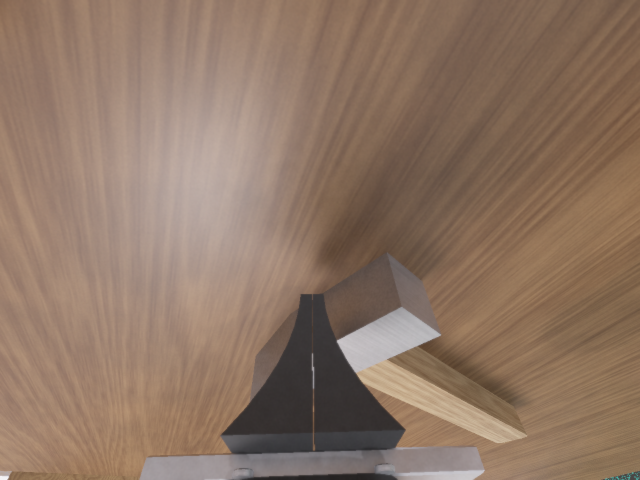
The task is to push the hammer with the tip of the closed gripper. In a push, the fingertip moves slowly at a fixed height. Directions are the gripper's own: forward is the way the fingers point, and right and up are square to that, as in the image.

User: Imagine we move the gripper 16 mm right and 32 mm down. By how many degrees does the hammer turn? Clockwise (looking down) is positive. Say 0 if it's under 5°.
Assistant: 0

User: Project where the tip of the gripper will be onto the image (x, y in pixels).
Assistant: (347, 342)

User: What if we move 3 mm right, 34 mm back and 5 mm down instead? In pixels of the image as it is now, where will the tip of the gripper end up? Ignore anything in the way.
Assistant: (321, 396)

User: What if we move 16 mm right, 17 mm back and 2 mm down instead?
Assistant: (357, 344)

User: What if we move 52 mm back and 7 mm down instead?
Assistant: (314, 464)
